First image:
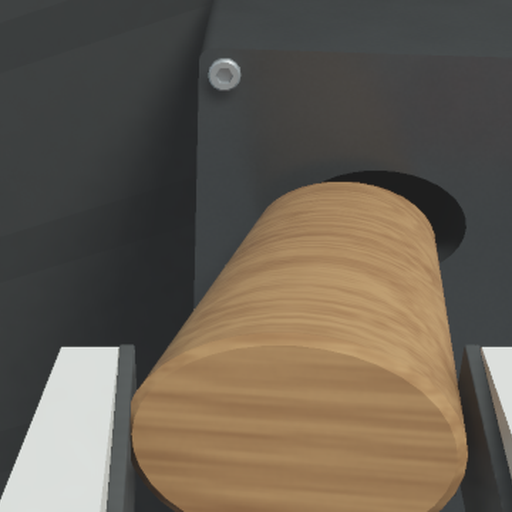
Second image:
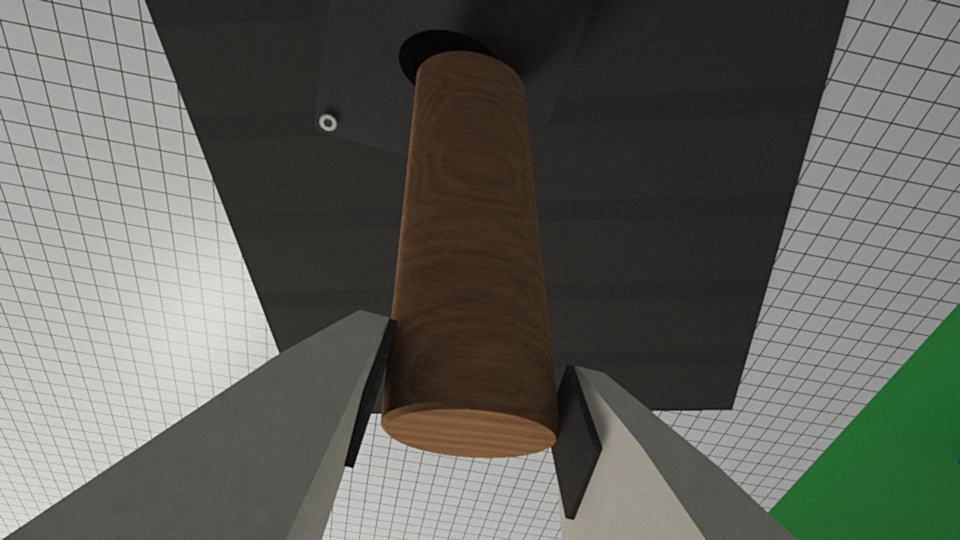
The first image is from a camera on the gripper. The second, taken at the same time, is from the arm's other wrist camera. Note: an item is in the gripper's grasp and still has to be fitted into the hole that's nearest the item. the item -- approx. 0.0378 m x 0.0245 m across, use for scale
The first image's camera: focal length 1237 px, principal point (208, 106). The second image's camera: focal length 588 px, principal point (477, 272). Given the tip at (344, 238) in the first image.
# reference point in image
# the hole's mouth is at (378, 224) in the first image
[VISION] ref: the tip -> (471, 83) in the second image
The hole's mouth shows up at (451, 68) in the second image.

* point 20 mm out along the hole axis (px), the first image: (386, 260)
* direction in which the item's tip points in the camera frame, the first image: [0.15, -0.07, 0.99]
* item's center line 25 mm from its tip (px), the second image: (471, 127)
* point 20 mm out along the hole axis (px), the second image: (446, 87)
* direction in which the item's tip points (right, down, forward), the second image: [-0.01, -0.76, 0.64]
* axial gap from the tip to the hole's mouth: 0.0092 m
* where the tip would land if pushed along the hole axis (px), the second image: (472, 74)
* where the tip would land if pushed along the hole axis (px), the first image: (341, 222)
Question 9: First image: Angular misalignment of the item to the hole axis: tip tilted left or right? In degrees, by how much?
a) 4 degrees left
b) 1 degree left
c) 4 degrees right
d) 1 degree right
c
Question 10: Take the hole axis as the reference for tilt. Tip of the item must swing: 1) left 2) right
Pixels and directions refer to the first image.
1
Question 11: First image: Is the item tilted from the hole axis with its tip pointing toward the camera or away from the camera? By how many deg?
away, 13 degrees
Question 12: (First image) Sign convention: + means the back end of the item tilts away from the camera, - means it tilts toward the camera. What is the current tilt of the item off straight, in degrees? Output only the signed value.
-13
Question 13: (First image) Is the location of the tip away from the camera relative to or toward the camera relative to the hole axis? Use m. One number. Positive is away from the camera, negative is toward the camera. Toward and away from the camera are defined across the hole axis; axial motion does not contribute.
-0.0020
